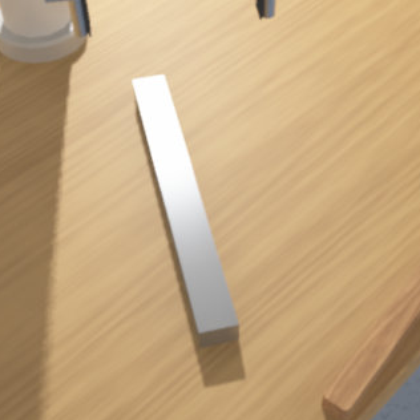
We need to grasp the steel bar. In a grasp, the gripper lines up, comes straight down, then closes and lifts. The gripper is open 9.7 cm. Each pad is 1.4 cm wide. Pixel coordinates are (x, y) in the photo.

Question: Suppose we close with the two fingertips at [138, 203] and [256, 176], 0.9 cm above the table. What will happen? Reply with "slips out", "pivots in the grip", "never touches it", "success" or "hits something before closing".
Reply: success
